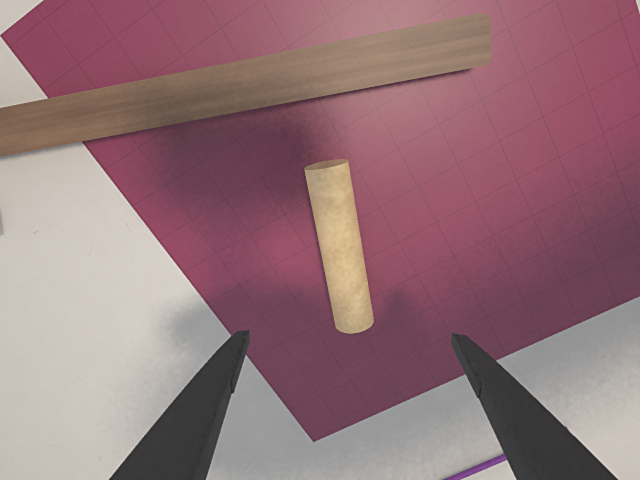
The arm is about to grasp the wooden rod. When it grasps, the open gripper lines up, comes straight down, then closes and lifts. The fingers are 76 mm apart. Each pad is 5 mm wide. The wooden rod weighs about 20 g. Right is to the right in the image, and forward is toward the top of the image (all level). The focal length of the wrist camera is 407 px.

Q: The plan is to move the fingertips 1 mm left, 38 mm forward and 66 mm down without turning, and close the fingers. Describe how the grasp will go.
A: It's held firmly, and lifts cleanly.

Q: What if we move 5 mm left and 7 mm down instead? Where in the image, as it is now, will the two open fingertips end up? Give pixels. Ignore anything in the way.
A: (239, 325) and (432, 328)

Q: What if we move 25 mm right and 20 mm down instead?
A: (316, 308) and (495, 311)

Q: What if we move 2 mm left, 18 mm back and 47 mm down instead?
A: (264, 313) and (416, 316)

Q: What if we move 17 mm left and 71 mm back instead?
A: (221, 473) and (394, 477)

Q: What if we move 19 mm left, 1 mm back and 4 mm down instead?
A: (203, 331) and (399, 334)

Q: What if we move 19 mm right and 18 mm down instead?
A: (302, 311) and (484, 315)
